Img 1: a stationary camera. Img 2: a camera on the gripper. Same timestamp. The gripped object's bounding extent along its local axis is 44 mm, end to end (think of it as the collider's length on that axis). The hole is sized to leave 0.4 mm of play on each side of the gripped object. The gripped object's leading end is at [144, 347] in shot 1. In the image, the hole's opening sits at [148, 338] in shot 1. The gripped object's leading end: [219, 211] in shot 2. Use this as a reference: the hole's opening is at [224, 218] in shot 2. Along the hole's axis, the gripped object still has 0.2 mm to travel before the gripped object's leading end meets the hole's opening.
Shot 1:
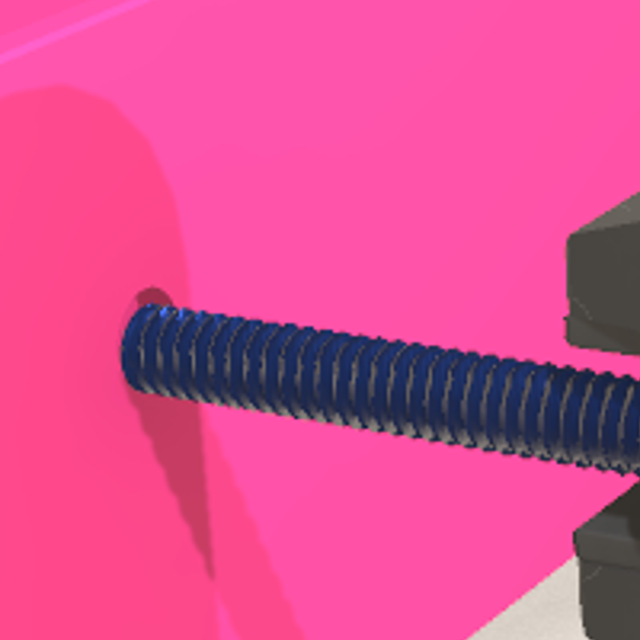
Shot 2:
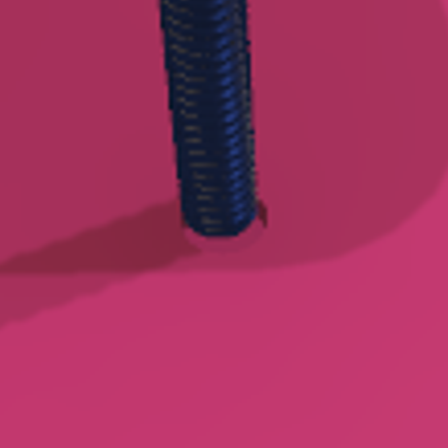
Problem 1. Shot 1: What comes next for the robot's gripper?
Move the gripped object 0.6 mm up in the image. Then guide it straight in.

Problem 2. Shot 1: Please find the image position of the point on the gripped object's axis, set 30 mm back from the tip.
[556, 413]

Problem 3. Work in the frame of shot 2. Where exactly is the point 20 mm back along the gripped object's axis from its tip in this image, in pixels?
[205, 31]

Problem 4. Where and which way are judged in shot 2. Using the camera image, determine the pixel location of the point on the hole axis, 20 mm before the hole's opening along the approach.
[210, 39]

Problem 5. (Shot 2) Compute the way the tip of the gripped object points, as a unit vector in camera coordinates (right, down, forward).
[0.02, 0.76, 0.65]

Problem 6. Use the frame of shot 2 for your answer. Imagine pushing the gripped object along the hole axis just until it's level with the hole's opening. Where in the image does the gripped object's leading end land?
[219, 212]

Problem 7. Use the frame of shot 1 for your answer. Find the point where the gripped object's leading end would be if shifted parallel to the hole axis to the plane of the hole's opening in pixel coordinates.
[142, 346]
